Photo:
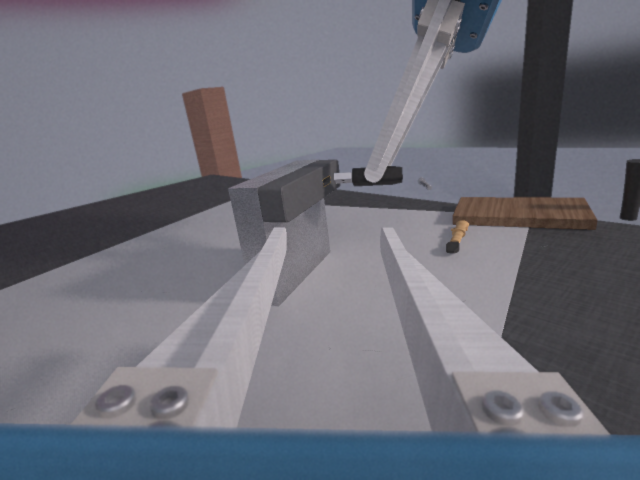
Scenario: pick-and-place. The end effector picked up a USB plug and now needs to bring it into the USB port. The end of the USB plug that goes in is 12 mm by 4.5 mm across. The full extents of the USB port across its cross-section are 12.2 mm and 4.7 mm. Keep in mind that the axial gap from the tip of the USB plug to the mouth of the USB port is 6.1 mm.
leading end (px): (335, 178)
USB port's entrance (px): (326, 181)
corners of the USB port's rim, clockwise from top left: (322, 179), (329, 175), (330, 182), (323, 186)
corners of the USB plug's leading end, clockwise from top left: (333, 173), (336, 177), (336, 183), (333, 179)
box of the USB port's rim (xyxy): [322, 175, 330, 186]
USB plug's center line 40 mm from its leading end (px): (395, 175)
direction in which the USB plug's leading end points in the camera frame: [-0.98, 0.02, 0.19]
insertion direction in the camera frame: [-0.91, -0.04, 0.42]
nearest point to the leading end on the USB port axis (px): (335, 180)
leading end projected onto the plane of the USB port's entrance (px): (326, 178)

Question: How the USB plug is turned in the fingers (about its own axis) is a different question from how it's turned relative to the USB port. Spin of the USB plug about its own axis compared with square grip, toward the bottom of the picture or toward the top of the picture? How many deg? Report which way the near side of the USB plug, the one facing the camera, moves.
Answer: up, 8.3°

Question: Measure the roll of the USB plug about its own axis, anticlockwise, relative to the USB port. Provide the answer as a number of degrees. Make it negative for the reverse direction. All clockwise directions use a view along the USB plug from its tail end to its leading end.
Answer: -25.8

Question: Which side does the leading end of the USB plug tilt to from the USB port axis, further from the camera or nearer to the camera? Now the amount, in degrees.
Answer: nearer, 14.5°
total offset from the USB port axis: 2 mm
